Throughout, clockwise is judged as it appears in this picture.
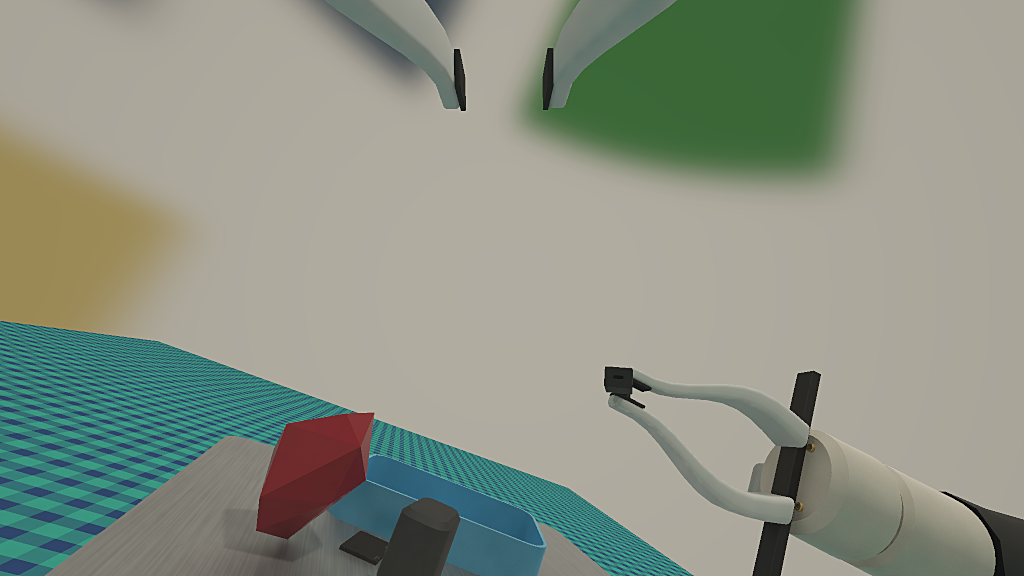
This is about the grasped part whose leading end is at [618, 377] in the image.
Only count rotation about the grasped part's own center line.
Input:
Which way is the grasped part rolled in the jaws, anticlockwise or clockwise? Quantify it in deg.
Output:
anticlockwise, 18°
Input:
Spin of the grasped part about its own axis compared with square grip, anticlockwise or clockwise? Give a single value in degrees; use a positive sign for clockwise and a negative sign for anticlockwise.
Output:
-18
